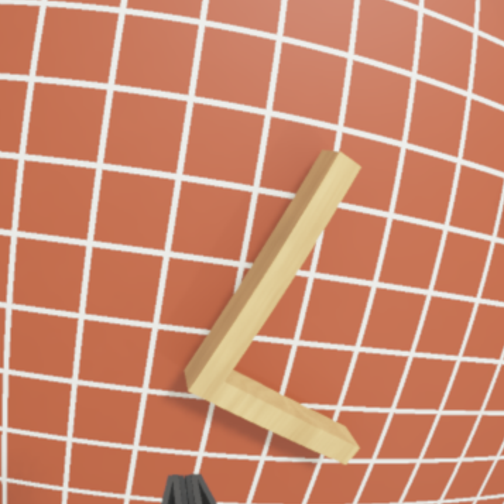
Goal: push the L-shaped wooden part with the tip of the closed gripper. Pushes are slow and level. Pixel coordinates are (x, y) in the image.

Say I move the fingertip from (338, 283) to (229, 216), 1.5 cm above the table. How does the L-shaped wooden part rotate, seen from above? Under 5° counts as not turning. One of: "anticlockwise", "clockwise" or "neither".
anticlockwise
